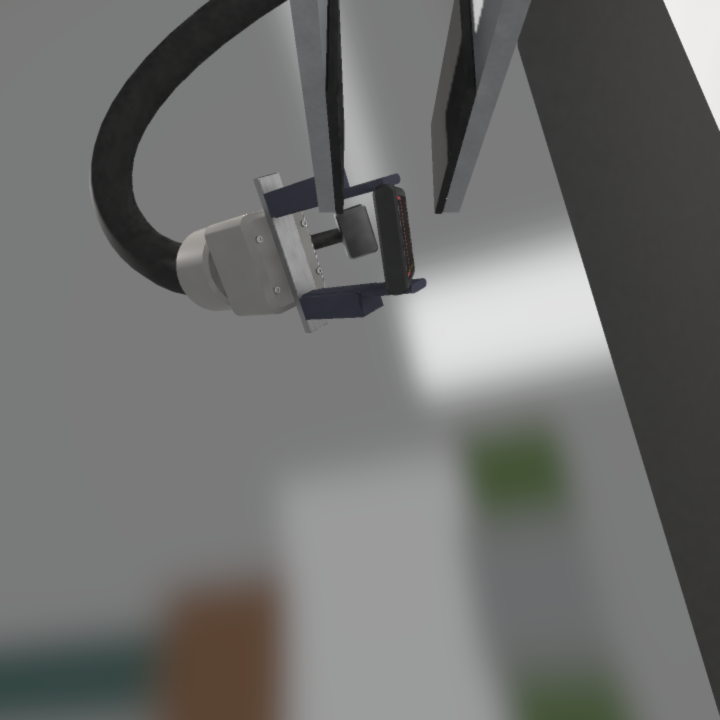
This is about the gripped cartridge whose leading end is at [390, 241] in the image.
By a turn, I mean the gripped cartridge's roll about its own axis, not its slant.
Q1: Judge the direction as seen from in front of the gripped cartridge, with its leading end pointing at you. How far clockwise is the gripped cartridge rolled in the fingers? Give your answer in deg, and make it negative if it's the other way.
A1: 7

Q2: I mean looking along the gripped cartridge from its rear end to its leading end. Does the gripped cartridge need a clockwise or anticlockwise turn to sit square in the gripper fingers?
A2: clockwise

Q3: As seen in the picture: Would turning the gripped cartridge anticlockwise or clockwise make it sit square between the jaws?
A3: anticlockwise

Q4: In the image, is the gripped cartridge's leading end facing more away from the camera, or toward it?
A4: toward
